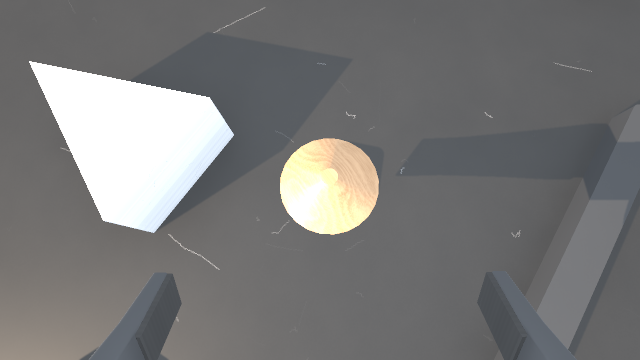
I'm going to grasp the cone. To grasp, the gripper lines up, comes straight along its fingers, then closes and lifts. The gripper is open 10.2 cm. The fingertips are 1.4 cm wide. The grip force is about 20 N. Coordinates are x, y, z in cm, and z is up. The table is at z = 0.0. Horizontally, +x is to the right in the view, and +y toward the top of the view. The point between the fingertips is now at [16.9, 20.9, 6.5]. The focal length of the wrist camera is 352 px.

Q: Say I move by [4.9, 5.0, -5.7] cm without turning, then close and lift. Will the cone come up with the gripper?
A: No.

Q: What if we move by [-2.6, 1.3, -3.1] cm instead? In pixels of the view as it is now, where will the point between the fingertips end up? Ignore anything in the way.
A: [268, 254]

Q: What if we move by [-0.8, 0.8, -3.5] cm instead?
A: [309, 264]

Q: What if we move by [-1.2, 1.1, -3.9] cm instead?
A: [300, 259]
